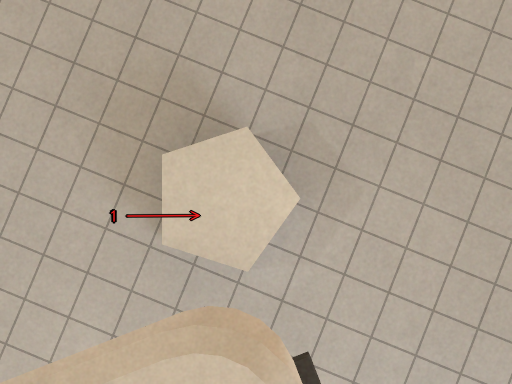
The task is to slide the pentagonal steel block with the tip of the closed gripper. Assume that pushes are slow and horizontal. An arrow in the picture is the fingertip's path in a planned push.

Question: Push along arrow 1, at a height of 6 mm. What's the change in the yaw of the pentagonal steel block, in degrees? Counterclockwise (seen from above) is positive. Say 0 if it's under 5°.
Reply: 10
